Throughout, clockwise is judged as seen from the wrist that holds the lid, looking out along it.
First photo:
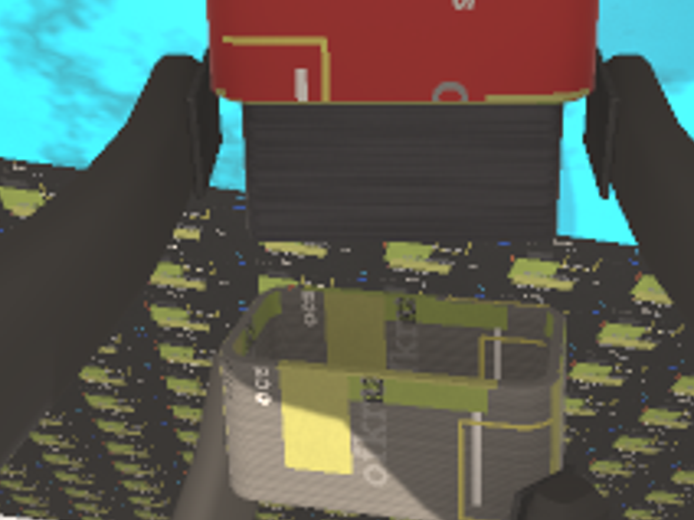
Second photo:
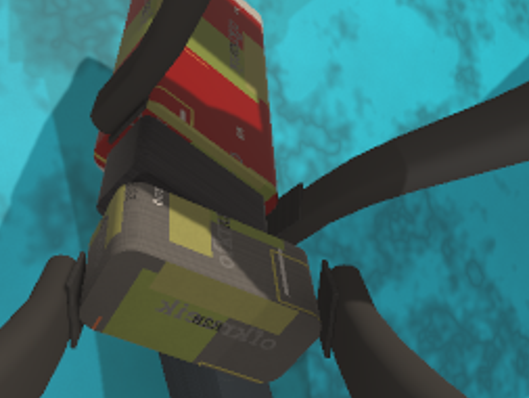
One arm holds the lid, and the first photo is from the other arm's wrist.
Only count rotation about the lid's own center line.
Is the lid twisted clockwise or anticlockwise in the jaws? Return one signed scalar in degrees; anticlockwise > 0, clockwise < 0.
-27

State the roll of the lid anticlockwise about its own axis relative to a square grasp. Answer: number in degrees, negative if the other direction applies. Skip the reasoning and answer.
-27
